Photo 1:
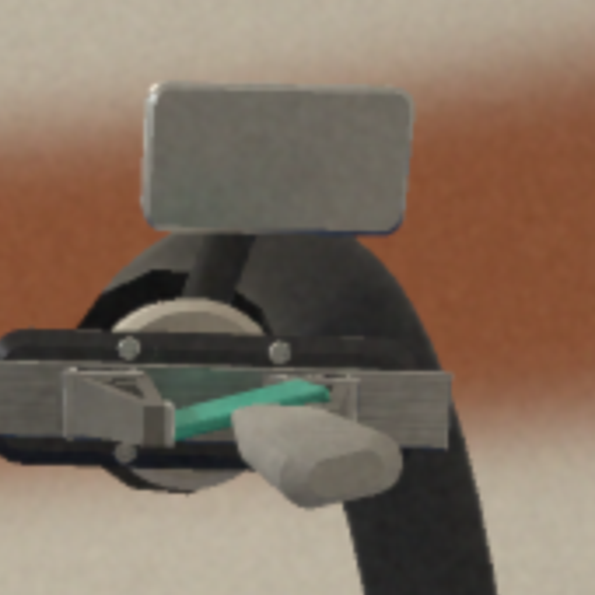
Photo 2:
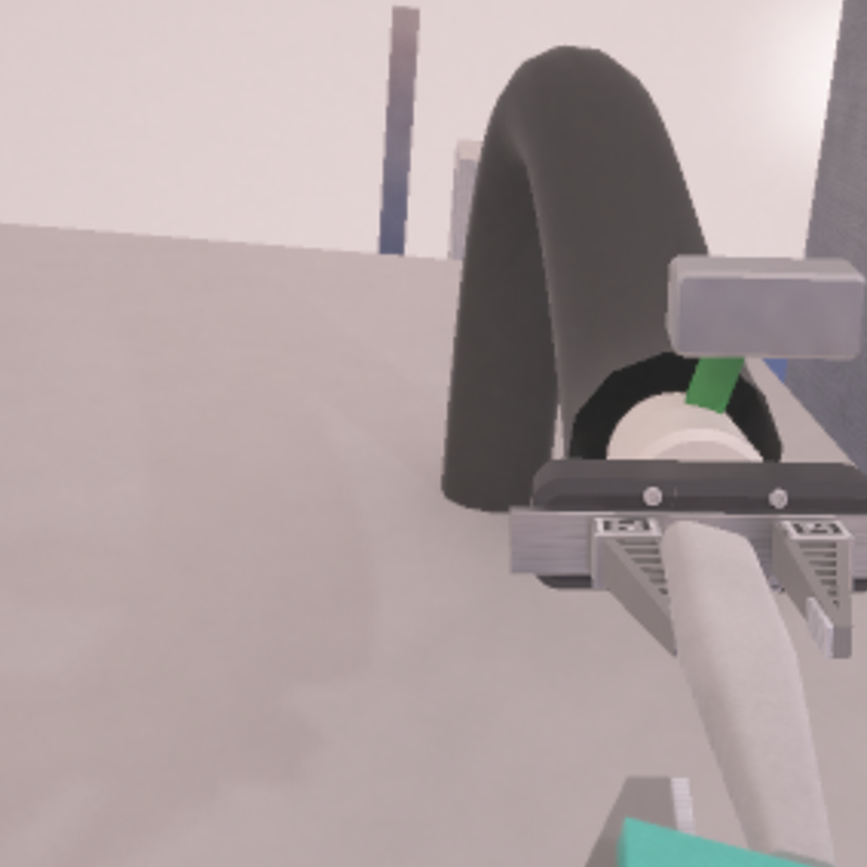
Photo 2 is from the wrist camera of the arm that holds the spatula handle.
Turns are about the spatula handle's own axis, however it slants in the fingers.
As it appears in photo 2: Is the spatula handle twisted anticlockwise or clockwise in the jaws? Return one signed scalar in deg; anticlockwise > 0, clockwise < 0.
-15.9
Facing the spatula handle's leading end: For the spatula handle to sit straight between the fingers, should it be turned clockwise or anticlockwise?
clockwise
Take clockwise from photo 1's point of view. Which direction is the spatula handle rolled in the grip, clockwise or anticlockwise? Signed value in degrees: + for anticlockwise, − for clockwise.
15.9
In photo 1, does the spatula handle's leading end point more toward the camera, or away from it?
toward
